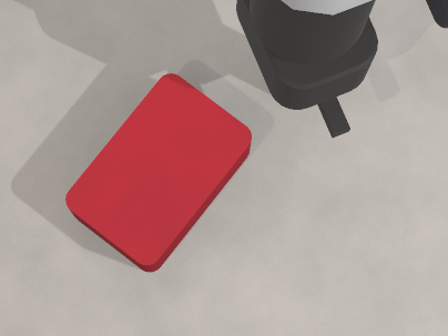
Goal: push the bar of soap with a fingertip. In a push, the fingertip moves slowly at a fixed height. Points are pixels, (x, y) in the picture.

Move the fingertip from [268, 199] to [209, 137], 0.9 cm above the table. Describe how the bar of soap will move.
It slides, and turns counterclockwise by about 30° (seen from above).
